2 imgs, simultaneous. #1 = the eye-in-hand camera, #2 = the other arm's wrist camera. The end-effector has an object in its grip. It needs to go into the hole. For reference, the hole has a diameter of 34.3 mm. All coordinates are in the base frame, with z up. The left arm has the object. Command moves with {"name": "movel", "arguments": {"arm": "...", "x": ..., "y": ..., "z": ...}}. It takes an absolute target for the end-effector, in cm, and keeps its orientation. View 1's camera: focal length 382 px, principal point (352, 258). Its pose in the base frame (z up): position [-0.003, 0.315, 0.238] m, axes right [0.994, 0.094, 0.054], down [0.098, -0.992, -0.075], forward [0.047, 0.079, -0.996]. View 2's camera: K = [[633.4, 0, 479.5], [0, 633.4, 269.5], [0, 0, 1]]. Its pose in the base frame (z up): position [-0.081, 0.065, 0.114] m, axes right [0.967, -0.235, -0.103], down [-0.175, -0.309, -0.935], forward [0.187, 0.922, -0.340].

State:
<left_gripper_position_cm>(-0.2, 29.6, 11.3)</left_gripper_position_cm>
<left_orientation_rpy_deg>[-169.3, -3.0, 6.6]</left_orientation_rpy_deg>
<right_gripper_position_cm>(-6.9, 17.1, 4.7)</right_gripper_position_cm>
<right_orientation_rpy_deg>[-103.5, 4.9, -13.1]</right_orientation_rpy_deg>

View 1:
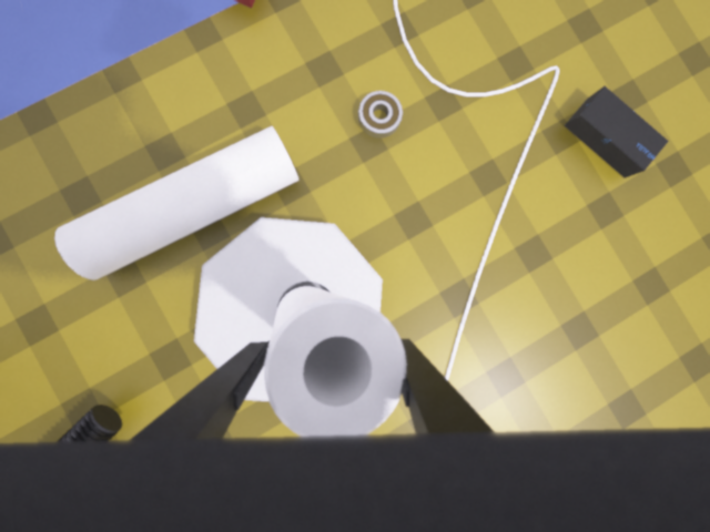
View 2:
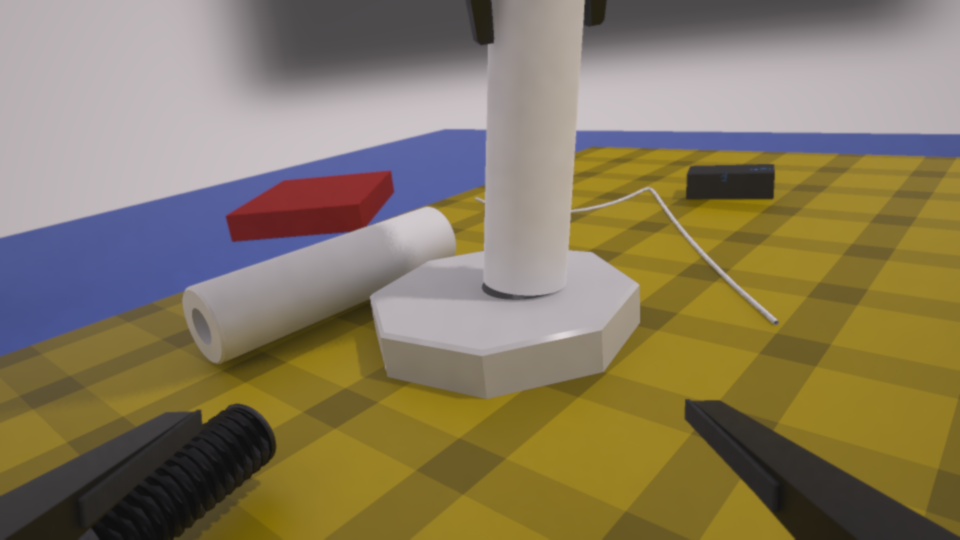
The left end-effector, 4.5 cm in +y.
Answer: {"name": "movel", "arguments": {"arm": "left", "x": -0.2, "y": 34.1, "z": 11.3}}
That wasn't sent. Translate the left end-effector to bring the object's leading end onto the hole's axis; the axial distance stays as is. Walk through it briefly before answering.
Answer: Now at (-0.2, 29.6, 11.3)
Move by (0.0, 0.3, 0.0)
x: -0.2 + 0.0 = -0.2
y: 29.6 + 0.3 = 29.9
z: 11.3 + 0.0 = 11.3
Answer: {"name": "movel", "arguments": {"arm": "left", "x": -0.2, "y": 29.9, "z": 11.3}}
